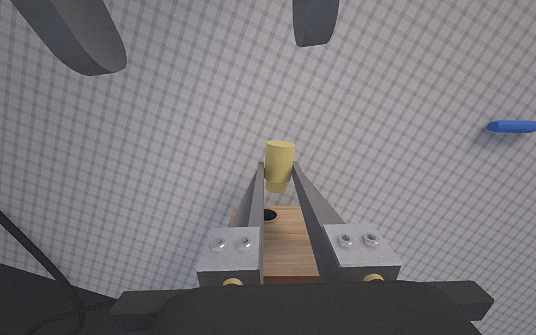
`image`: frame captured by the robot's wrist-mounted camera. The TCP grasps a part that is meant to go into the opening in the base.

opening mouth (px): (265, 214)
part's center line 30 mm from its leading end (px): (279, 151)
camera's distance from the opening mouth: 14.2 cm
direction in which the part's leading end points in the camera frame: [-0.09, 0.94, 0.33]
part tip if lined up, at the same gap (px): (265, 194)
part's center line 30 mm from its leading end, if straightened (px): (276, 150)
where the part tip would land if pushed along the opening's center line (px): (275, 207)
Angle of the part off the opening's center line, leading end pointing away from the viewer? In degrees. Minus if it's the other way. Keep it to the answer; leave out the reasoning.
5
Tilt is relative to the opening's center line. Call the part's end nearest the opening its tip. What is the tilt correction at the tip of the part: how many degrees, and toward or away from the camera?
5° toward the camera
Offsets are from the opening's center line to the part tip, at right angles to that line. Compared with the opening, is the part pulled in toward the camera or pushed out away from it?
Pushed out
